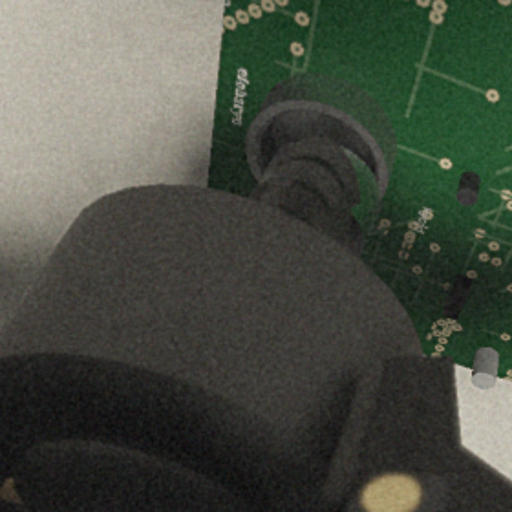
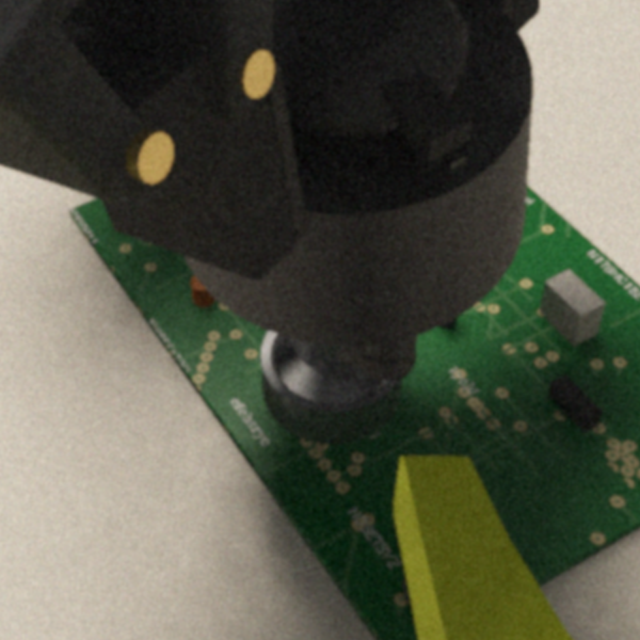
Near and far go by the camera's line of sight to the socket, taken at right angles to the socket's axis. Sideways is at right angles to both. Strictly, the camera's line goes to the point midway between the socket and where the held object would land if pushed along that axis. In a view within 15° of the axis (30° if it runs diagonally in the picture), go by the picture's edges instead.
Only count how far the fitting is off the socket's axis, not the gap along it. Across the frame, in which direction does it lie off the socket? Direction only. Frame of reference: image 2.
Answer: right
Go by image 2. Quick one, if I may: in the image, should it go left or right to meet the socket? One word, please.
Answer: left
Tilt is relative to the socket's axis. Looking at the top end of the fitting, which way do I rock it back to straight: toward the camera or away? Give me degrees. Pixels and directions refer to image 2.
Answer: Away from the camera, 6.1°
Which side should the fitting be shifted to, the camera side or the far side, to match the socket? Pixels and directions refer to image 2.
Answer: The camera side, 1.2 mm.
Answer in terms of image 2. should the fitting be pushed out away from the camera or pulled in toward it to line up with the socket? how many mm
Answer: pulled in toward the camera, 1.2 mm
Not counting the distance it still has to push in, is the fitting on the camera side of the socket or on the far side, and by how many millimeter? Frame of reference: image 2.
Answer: On the far side, 1.2 mm.
